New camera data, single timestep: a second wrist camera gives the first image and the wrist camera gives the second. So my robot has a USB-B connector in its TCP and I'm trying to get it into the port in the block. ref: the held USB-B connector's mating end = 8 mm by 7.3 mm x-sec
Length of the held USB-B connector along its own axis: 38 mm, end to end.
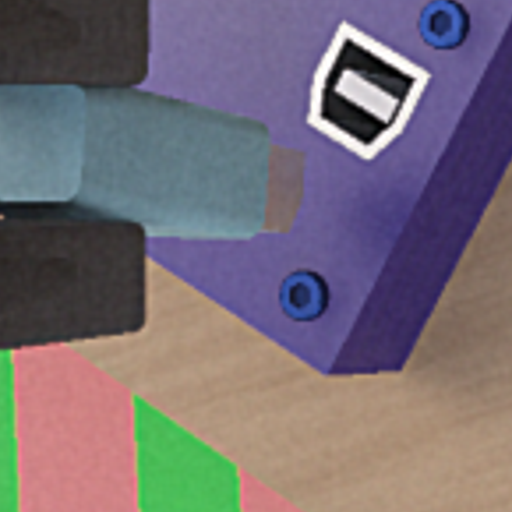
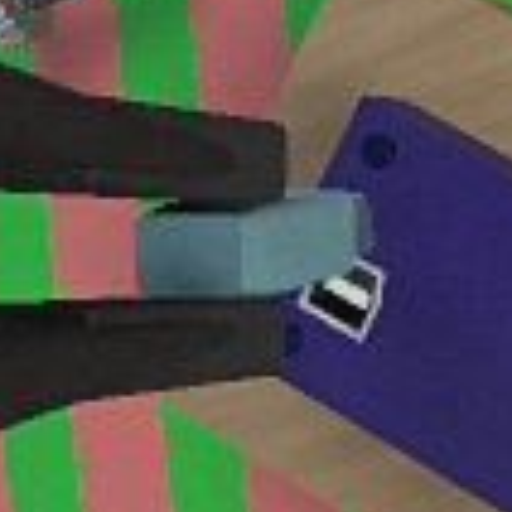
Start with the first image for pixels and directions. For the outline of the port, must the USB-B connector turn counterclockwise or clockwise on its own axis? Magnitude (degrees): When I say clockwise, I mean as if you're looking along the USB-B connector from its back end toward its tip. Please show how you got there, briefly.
Across its tip, its midline runs from (261, 233) to (267, 151)
Matched to the port, that would run from (244, 227) to (284, 156)
So it's rolled about 28° counterclockwise
Answer: Clockwise, 28°
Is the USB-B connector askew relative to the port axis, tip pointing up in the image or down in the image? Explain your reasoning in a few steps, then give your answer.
Tip at (264, 192)
30 mm back along its center line: (71, 154)
If it were straight, that would be at (60, 176)
The difference has a component of 23.7 px up in the image
At about 12.98 px/mm, that's 23.7 / 12.98 = 1.8 mm
Its back end leans asin(1.8 / 30) = 3° that way, so its tip points down in the image
Answer: Down
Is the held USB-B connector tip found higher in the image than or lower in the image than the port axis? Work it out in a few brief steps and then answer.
Tip at (264, 192), port at (362, 94)
Gap along the axis ≈ 9.6 mm
Pushed straight in, it lands at (318, 196)
Its miss has a component of 106.3 px down in the image
Scale that way ≈ 10.74 px/mm
Offset = 106.3 / 10.74 = 9.9 mm
Answer: Lower
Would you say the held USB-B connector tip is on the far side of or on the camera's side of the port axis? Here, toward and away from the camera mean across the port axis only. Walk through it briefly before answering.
The first image: tip at (264, 192), port at (362, 94)
The second image: tip at (344, 222), port at (345, 291)
Let g be the gap along the axis, d the offset away from the first image's camera, and s the offset downward in the first image
s ≈ 9.9 mm
In the first image it looks 7.1 mm out along the axis: 0.49 g + 0.87 d - 0.04 s = 7.1
In the second image it looks -1.5 mm out along the axis: 0.41 g - 0.88 d - 0.25 s = -1.5
Solving: g = 9.4 mm, d = 3.3 mm
Answer: Far side
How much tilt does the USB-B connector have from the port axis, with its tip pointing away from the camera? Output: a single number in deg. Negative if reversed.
1
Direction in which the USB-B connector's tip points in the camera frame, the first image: [0.32, 0.13, 0.94]
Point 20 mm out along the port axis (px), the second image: (277, 303)
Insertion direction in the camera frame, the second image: [0.21, -0.04, 0.98]
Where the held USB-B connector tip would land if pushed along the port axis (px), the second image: (374, 220)
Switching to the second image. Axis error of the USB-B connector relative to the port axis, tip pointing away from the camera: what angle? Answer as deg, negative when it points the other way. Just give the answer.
-2
